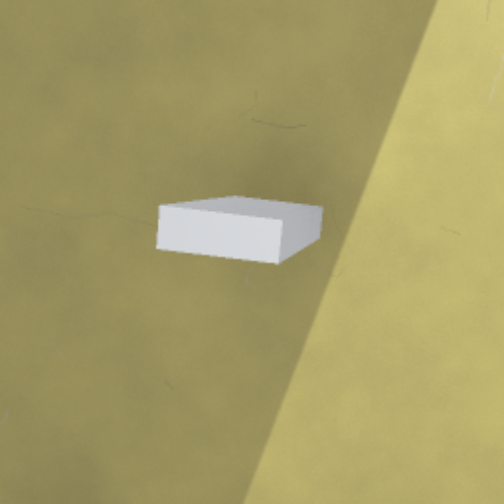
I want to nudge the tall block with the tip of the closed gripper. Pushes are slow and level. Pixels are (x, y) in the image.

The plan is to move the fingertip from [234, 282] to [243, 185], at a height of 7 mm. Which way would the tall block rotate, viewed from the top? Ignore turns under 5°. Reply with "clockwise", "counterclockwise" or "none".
clockwise

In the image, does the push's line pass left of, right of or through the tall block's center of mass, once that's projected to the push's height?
Left of it

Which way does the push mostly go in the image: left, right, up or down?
up
